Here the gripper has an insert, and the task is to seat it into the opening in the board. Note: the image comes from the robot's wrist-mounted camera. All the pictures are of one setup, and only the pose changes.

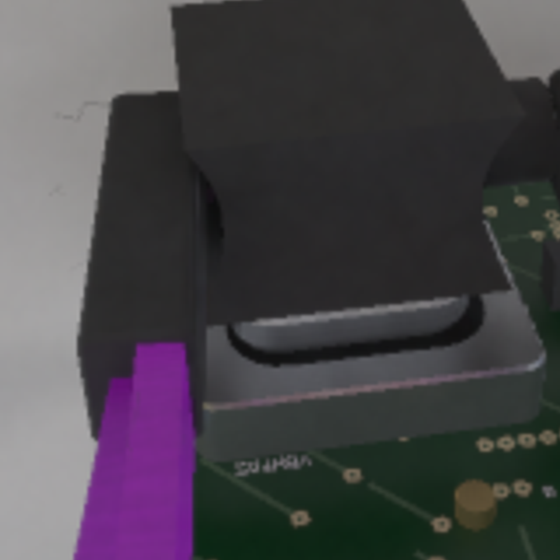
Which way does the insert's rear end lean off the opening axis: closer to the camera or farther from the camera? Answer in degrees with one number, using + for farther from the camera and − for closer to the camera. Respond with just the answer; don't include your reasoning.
0.0
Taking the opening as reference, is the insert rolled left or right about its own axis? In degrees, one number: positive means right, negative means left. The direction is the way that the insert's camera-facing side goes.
0.0
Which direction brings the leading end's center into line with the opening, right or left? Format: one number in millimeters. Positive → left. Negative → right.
-0.7
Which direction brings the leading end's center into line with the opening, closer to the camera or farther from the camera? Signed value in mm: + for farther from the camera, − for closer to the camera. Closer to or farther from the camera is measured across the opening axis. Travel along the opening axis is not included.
0.0
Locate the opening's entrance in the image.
[344, 270]
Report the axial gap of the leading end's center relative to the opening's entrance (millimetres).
0.2 mm

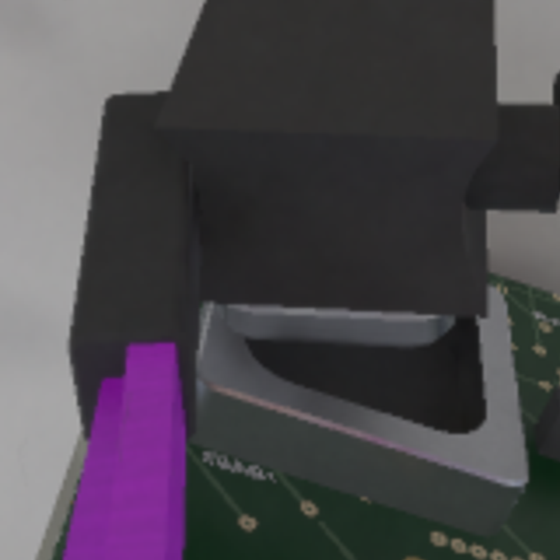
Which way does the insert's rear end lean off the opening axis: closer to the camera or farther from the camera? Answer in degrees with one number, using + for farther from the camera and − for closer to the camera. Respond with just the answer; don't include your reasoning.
-11.2
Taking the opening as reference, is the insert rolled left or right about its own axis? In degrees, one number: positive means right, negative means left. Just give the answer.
-1.5
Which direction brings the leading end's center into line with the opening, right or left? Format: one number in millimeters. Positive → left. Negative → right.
-5.1
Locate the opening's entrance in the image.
[368, 328]
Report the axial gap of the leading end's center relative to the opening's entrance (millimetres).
5.8 mm

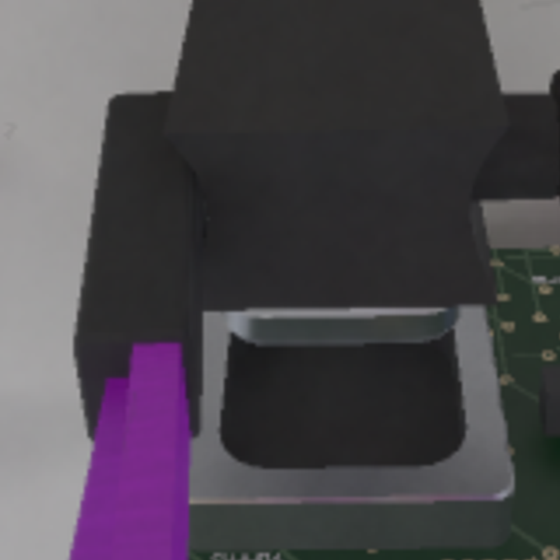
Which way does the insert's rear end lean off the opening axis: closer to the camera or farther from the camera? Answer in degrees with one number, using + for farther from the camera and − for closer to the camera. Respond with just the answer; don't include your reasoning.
-0.4
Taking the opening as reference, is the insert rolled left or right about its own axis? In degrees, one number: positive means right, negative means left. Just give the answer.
0.0
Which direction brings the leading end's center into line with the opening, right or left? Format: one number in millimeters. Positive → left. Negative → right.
0.3
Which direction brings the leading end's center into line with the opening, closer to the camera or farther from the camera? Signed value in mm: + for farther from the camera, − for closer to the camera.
0.0
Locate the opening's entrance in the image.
[342, 377]
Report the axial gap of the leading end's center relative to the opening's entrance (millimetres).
15.3 mm

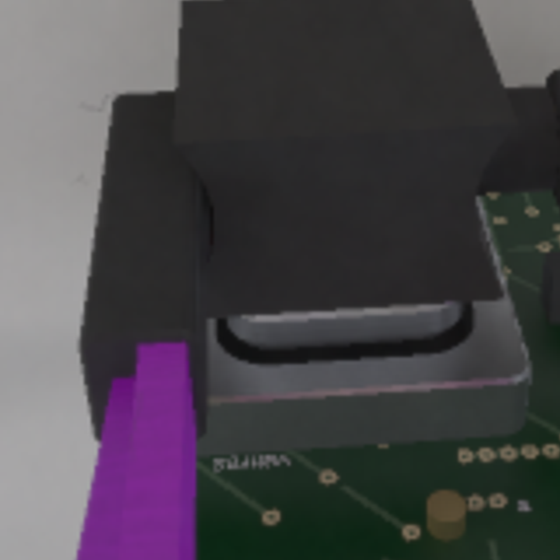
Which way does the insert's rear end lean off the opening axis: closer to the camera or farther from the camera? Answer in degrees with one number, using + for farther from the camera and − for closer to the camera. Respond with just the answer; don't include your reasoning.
0.0
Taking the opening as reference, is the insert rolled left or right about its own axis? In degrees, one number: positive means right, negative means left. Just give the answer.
0.0
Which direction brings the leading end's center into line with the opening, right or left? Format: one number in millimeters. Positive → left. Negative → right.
0.0
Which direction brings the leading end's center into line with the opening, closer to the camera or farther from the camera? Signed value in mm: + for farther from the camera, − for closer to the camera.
0.0
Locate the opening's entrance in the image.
[338, 273]
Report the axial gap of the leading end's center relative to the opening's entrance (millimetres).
0.4 mm

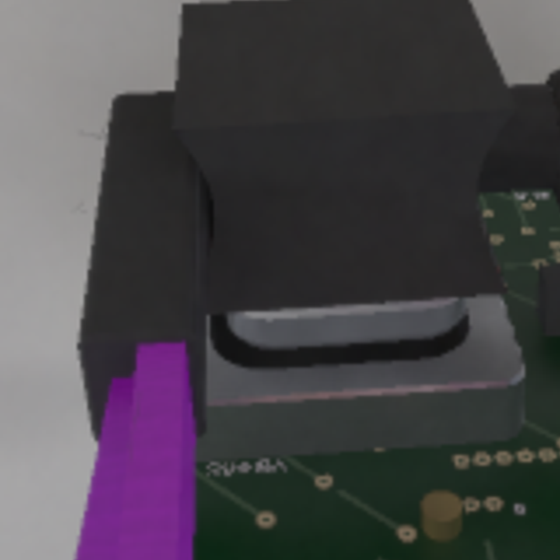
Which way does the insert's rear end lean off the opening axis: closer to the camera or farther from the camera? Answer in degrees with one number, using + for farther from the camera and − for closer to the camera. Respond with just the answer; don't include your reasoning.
0.0
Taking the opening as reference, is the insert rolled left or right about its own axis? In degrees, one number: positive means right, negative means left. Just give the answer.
0.0
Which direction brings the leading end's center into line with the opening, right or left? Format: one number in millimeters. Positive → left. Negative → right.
0.7
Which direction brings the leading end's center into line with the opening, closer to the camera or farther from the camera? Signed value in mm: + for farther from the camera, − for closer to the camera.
1.0
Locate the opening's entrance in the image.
[334, 283]
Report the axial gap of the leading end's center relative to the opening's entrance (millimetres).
1.9 mm

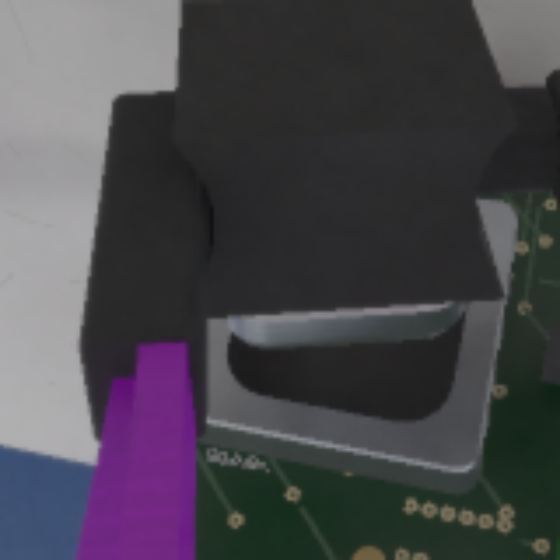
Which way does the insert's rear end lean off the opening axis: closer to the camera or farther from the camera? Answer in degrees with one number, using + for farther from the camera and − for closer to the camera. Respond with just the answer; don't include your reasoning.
21.3
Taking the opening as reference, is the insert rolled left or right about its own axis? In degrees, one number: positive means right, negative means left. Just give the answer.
18.3
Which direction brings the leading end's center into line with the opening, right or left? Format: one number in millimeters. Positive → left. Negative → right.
-1.1
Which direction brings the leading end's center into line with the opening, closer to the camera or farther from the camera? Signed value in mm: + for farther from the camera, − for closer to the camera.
3.7
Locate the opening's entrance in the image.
[352, 303]
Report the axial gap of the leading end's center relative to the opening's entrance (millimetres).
15.4 mm

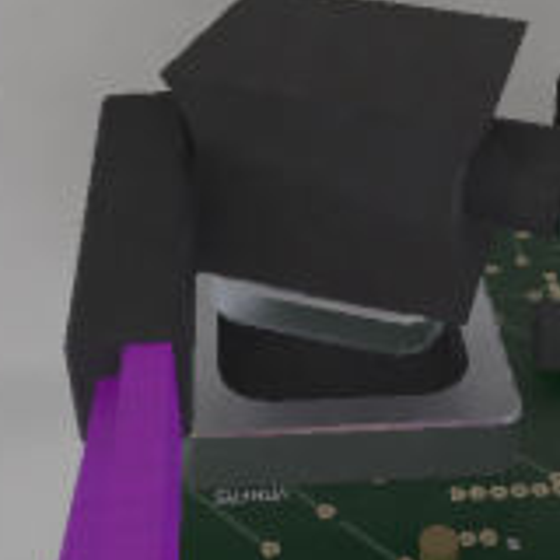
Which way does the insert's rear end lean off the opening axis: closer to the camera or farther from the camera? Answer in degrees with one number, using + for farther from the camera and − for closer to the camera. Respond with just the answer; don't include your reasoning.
5.0
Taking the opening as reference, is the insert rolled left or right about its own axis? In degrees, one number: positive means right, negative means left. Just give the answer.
-19.9
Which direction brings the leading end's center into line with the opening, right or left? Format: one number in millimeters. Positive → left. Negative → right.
0.4
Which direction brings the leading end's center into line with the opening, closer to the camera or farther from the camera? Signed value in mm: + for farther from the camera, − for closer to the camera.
3.8
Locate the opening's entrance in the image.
[337, 315]
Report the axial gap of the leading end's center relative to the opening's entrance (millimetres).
8.1 mm

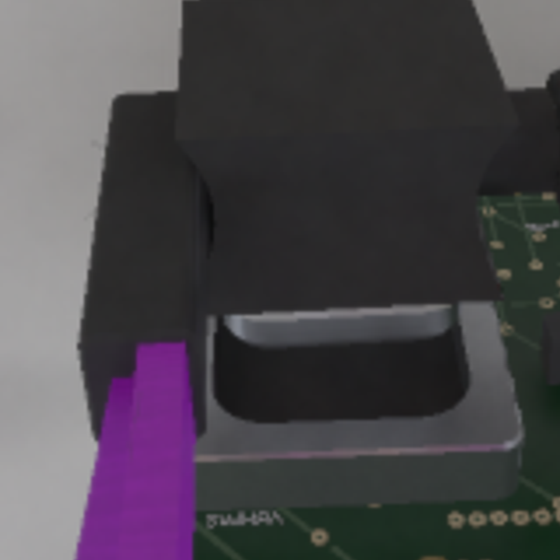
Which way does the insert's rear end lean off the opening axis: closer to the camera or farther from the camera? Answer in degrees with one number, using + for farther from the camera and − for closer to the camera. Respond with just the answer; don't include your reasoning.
0.3
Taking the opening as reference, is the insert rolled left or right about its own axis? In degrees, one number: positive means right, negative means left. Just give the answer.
2.1
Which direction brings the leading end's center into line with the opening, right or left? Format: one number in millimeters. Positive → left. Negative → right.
0.1
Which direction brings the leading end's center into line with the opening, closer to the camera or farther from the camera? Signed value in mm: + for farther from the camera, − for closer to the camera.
-2.4
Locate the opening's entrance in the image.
[337, 328]
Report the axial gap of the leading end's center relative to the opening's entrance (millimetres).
6.2 mm
